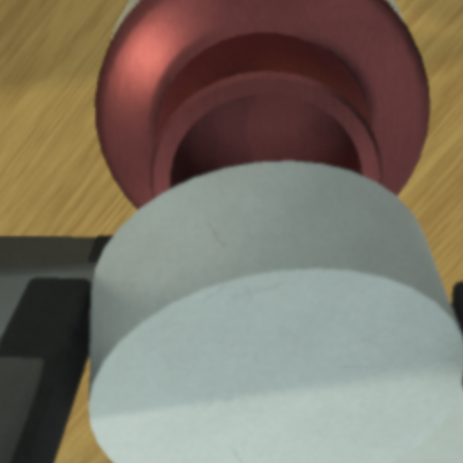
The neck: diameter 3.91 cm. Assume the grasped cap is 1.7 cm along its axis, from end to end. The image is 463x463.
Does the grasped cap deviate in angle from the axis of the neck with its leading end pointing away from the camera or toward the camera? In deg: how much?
14° toward
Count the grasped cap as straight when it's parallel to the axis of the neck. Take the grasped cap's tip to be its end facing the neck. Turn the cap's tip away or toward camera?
away
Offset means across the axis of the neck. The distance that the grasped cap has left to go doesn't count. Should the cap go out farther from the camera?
Yes
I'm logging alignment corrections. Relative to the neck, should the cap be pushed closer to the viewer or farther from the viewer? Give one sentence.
It should be pushed farther from the viewer.
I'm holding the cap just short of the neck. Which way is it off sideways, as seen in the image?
Left.
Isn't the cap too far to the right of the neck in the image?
No
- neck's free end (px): (266, 182)
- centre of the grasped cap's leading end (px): (263, 287)
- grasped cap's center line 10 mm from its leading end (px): (273, 350)
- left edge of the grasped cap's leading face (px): (93, 308)
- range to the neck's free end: 15.2 cm
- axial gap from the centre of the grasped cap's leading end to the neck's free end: 3.36 cm
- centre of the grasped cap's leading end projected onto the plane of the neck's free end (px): (258, 167)
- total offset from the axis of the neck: 0.30 cm
